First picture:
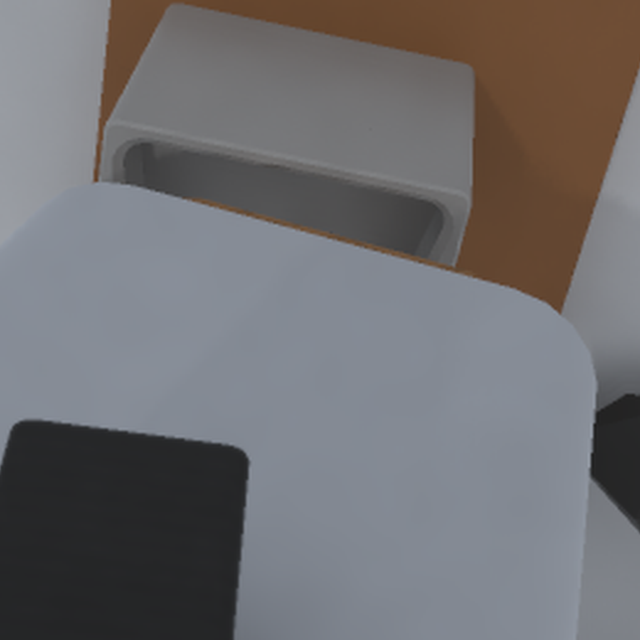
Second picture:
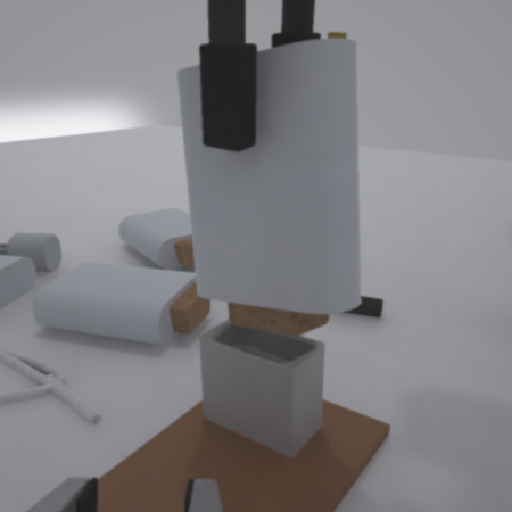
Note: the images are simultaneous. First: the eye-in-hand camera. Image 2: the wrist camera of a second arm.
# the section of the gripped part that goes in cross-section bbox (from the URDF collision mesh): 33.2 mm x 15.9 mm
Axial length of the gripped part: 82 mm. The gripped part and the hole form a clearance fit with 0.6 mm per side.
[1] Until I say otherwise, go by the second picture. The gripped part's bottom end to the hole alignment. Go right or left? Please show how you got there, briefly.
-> Tip at x=274, y=322, hole at x=260, y=339
Gap along the axis ≈ 8.2 mm
Pushed straight in, it lands at x=274, y=344
Its miss has a component of 13.9 px right
Scale that way ≈ 2.96 px/mm
Offset = 13.9 / 2.96 = 4.7 mm
Final answer: left
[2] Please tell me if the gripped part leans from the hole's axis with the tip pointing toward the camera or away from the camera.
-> toward
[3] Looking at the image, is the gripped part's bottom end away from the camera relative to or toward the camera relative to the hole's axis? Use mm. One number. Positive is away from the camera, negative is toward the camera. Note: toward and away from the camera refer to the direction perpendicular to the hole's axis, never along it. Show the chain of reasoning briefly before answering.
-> The second picture: tip at x=274, y=322, hole at x=260, y=339
The first picture: tip at x=319, y=299, hole at x=274, y=245
Let g be the gap along the axis, d the offset away from the second picture's camera, and s the offset to the right in the second picture
s ≈ 4.7 mm
In the second picture it looks 5.5 mm out along the axis: 0.88 g + 0.48 d - 0.01 s = 5.5
In the first picture it looks 4.2 mm out along the axis: 0.52 g - 0.69 d - 0.51 s = 4.2
Solving: g = 8.2 mm, d = -3.4 mm
Final answer: -3.4
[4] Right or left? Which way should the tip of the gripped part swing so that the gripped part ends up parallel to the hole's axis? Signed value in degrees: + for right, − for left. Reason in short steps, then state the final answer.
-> Tip at x=274, y=322
50 mm back along its center line: x=265, y=168
If it were straight, that would be at x=275, y=171
The difference has a component of 9.5 px left
At about 3.33 px/mm, that's 9.5 / 3.33 = 2.9 mm
Its back end leans asin(2.9 / 50) = 3° that way, so its tip points right
Final answer: -3
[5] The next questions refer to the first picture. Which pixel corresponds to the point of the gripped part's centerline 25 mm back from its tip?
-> x=259, y=421
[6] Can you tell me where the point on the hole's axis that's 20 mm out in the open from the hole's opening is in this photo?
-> x=247, y=350
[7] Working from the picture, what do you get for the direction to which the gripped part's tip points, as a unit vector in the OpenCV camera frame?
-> [0.18, -0.43, 0.88]
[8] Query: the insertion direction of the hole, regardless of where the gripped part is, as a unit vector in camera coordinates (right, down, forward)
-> [0.07, -0.54, 0.84]
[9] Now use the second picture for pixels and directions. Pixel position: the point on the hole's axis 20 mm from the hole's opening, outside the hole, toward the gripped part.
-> x=260, y=286
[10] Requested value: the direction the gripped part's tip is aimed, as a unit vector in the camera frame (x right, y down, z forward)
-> [0.08, 0.97, 0.23]
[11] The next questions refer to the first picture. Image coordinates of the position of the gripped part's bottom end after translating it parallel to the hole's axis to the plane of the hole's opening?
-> x=327, y=259
